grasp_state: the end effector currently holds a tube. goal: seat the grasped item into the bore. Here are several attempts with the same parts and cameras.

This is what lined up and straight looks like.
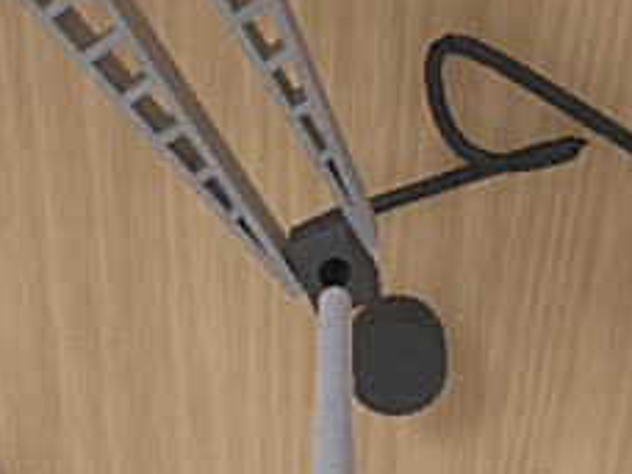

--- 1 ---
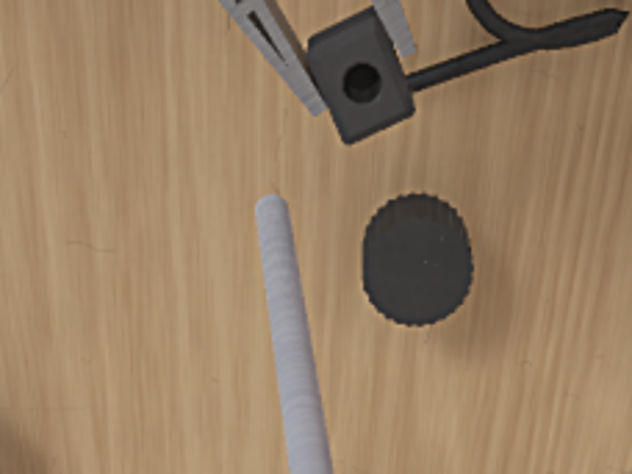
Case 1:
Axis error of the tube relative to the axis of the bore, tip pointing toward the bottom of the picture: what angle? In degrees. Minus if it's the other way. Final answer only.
-12
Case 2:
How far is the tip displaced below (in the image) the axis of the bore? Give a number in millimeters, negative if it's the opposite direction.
24
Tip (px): x=272, y=210

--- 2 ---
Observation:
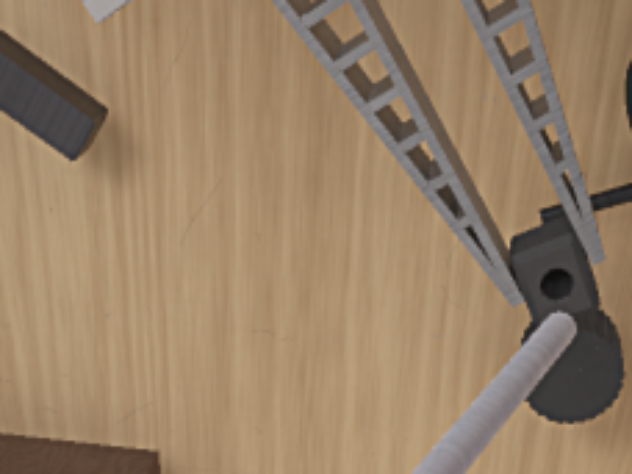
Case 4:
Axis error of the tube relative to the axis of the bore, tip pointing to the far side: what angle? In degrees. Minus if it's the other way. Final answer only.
6
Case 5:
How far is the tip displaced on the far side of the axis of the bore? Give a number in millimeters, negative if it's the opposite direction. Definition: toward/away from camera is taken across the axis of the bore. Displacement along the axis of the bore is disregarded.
-2
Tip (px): x=560, y=328

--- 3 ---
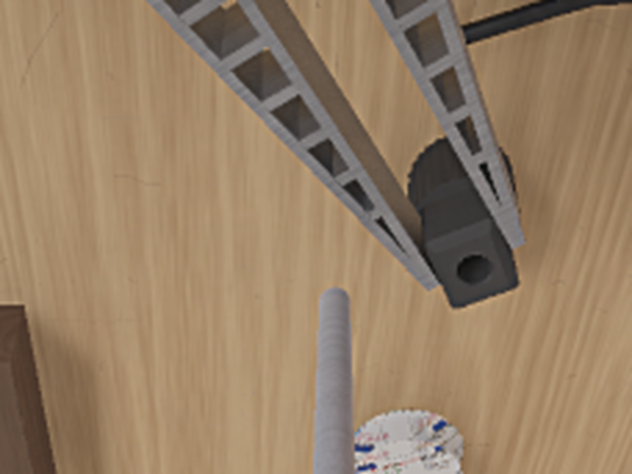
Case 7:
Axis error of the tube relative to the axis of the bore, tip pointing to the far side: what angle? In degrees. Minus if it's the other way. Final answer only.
17
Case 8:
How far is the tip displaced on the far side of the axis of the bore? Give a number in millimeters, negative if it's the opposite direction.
0
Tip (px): x=334, y=302

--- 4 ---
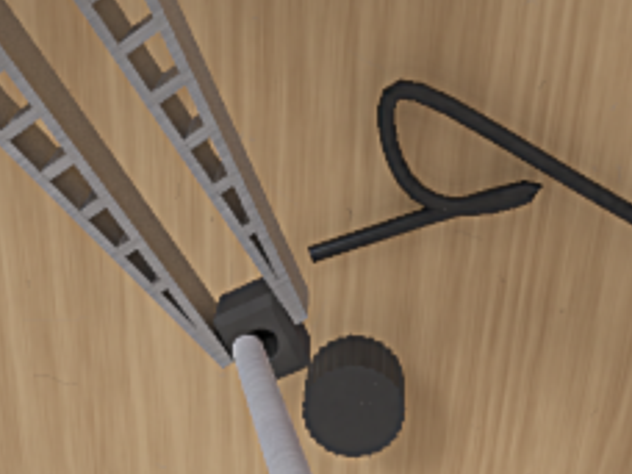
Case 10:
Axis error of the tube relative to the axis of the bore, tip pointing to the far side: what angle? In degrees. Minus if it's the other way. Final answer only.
7
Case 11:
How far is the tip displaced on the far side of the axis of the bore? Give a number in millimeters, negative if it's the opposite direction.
-2
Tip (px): x=247, y=350

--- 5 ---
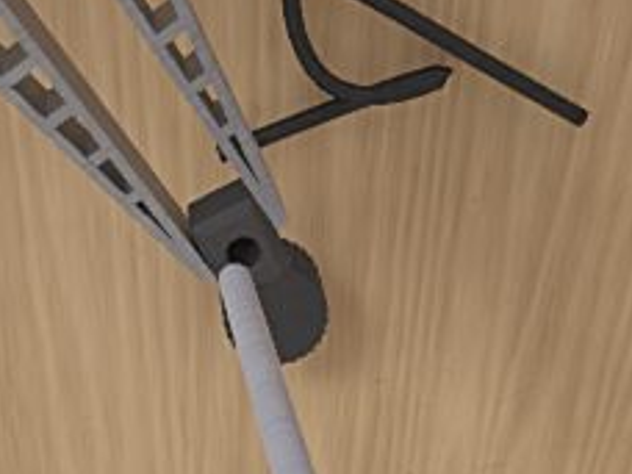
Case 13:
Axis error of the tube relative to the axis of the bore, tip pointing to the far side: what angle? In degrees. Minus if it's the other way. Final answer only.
1
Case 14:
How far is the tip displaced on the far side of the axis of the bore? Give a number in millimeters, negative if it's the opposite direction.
1
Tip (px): x=234, y=279

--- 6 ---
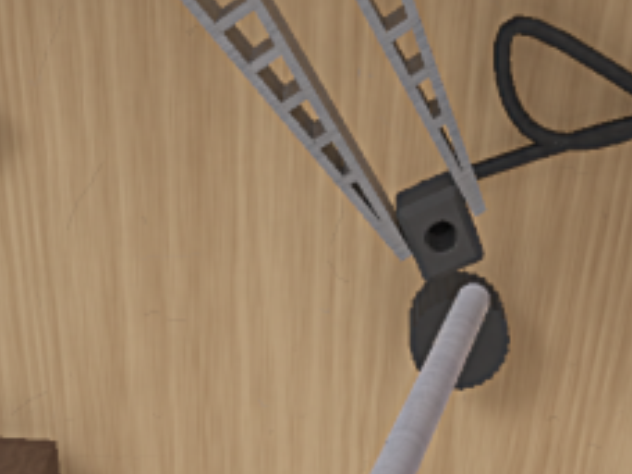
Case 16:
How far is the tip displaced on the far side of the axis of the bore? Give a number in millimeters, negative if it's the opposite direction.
2
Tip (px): x=473, y=299

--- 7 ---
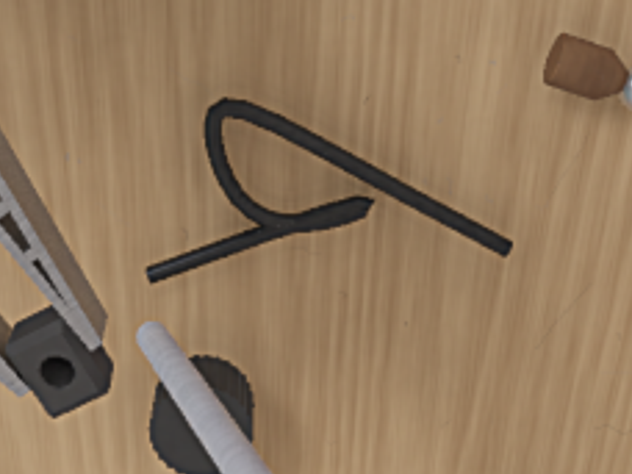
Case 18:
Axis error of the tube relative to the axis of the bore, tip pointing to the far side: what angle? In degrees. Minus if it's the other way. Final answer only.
7
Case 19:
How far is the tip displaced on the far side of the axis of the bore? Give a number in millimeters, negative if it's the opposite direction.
-17
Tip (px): x=152, y=336
